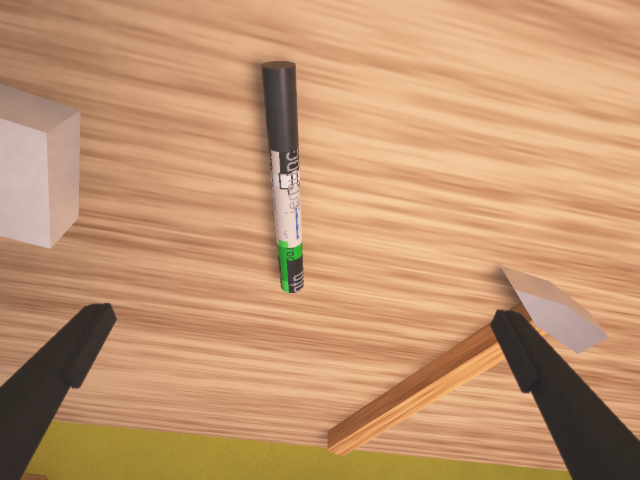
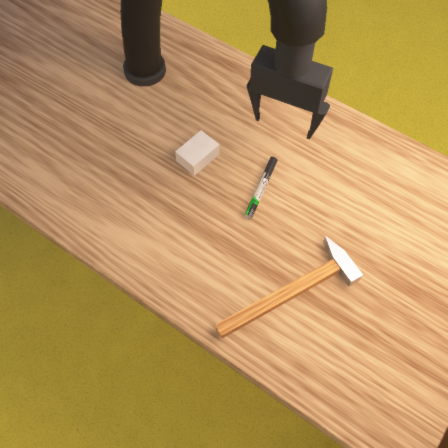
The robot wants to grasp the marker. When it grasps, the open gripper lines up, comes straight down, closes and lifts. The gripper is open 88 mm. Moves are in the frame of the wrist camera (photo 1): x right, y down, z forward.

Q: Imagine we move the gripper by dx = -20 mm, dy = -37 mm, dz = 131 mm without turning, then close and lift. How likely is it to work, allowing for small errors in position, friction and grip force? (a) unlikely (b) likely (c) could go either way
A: c
